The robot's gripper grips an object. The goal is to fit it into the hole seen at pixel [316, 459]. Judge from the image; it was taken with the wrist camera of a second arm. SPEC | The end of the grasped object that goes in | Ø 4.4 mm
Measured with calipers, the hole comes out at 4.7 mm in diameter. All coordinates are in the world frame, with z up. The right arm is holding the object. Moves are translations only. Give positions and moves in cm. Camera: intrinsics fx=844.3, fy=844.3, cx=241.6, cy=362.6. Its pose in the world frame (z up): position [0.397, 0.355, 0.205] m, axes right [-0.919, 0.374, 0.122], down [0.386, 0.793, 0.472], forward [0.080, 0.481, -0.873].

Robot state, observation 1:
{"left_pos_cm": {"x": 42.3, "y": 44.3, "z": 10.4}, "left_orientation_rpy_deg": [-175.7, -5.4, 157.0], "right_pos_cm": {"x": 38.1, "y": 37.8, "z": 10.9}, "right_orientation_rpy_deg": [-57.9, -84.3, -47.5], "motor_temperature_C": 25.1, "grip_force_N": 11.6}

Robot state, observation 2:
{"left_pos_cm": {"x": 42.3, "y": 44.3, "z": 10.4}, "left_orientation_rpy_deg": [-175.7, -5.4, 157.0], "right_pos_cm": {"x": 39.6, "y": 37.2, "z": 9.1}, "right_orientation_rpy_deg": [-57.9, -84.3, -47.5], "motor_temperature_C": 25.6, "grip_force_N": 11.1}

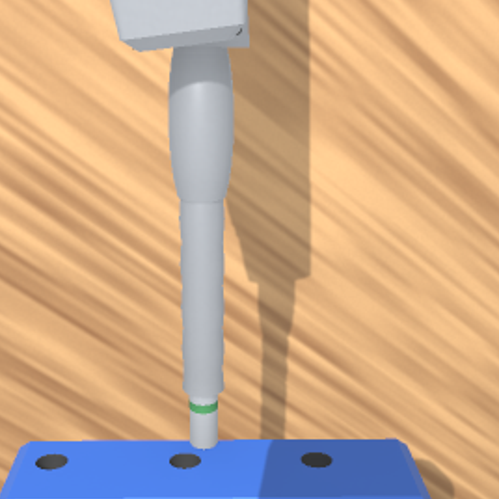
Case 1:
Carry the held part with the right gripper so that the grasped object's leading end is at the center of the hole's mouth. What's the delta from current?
{"x": -1.6, "y": 0.6, "z": 0.7}
